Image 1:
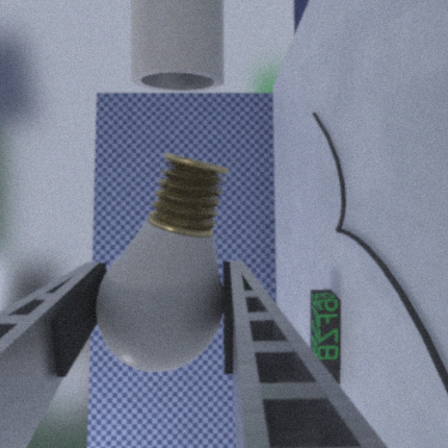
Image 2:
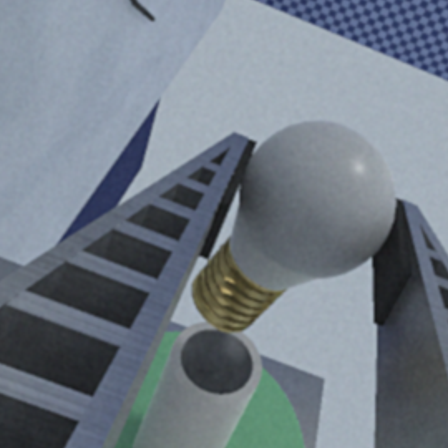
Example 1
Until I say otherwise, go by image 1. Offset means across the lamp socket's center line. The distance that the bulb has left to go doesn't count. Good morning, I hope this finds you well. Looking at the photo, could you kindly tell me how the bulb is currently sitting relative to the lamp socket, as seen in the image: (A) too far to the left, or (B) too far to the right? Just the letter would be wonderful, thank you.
B
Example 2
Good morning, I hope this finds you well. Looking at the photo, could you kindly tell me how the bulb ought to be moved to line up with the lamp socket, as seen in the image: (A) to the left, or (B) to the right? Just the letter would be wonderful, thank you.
A
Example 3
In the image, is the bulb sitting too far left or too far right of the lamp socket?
Right
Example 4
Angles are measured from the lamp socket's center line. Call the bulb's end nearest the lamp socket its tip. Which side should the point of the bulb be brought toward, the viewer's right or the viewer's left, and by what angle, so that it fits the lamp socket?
The viewer's left, 14°
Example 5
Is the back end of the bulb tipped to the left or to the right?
left
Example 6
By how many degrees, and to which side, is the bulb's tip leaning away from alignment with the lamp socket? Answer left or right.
14 degrees, right
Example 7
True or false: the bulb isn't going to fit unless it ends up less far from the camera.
False
